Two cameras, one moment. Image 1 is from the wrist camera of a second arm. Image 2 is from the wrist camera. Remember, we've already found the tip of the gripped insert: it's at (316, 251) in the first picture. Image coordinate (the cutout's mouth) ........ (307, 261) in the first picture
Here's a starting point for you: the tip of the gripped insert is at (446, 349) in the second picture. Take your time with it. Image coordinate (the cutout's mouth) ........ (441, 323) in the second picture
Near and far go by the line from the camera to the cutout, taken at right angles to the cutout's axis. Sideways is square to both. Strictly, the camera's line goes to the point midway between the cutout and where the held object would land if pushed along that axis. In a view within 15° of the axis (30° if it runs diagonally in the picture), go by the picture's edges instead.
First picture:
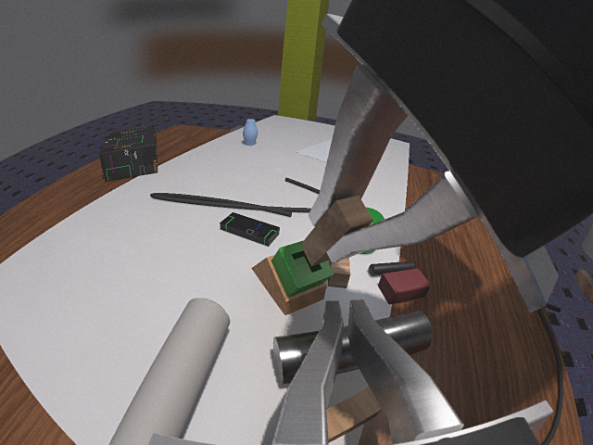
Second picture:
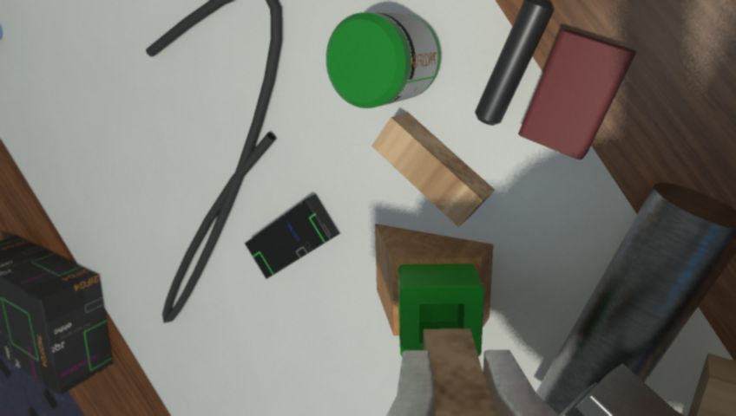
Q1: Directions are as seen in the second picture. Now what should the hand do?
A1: It's lined up and straight, so slide it straight in.
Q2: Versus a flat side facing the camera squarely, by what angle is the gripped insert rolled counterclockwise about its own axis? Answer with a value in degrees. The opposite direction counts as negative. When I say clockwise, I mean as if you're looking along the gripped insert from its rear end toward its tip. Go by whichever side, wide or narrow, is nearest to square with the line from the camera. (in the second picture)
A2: -10.9
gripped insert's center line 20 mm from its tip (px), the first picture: (332, 234)
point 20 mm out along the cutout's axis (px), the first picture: (321, 246)
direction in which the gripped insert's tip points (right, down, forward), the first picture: [-0.34, 0.49, 0.80]
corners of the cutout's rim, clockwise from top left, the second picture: (419, 304), (464, 303), (463, 342), (419, 343)
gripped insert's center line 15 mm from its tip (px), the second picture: (453, 382)
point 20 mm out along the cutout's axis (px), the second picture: (449, 362)
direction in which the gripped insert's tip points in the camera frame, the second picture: [0.03, -0.31, 0.95]
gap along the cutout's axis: 13.7 mm
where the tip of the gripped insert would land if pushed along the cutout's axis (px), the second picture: (441, 323)
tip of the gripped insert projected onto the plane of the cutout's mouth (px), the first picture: (306, 261)
